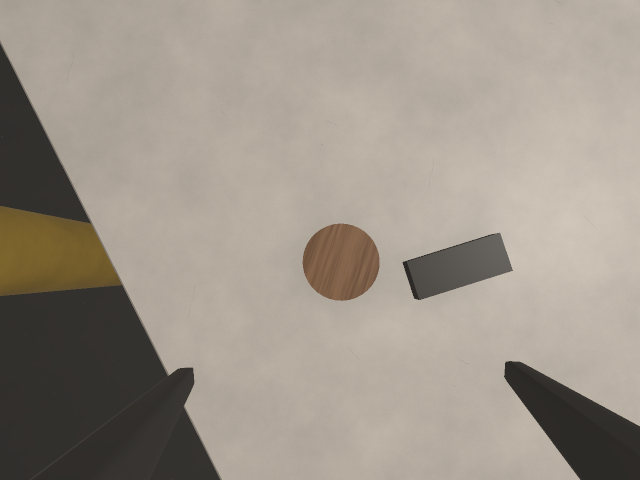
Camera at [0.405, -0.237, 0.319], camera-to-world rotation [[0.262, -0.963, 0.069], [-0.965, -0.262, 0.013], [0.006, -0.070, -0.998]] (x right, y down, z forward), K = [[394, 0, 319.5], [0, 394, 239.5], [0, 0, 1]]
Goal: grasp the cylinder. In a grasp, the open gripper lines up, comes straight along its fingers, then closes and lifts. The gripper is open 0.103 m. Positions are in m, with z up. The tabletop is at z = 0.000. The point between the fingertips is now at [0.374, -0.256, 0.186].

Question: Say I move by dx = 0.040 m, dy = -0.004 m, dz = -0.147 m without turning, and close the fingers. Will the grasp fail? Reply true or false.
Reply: false

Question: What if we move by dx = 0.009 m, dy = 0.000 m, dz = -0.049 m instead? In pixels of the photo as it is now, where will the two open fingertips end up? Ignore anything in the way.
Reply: [233, 327] and [458, 323]

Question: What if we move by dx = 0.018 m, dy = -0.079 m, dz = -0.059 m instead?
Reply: [402, 349] and [615, 345]

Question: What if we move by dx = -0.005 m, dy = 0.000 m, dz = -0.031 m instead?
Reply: [214, 366] and [467, 361]

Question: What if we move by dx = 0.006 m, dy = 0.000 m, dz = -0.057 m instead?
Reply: [235, 330] and [451, 326]

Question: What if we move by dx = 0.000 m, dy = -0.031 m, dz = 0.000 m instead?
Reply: [284, 400] and [595, 394]

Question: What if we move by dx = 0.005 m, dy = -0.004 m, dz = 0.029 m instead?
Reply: [180, 390] and [576, 382]

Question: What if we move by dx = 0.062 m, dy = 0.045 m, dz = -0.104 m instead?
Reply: [205, 207] and [375, 205]

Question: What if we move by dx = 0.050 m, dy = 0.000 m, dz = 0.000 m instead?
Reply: [235, 231] and [538, 225]
